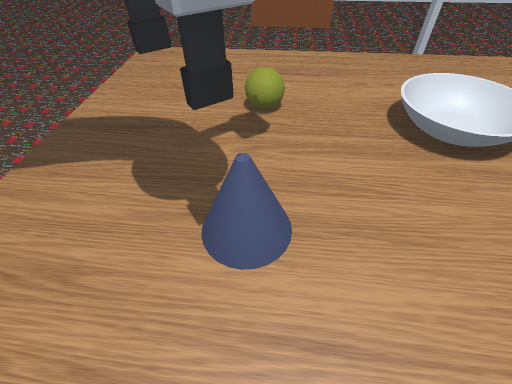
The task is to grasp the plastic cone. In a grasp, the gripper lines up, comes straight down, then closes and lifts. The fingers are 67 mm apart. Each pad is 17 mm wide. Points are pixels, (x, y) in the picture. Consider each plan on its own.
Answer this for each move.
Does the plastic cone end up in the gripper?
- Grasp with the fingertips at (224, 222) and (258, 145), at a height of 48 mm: Yes.
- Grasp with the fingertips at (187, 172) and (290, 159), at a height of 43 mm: No.
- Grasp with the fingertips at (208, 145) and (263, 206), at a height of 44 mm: Yes.
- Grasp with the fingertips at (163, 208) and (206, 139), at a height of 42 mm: No.
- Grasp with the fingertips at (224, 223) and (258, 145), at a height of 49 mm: Yes.
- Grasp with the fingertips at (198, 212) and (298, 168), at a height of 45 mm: Yes.
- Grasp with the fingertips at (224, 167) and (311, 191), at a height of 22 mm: No.
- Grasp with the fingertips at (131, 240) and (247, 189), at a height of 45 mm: No.
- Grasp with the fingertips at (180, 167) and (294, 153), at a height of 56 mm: Yes.
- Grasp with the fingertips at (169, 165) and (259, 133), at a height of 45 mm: No.
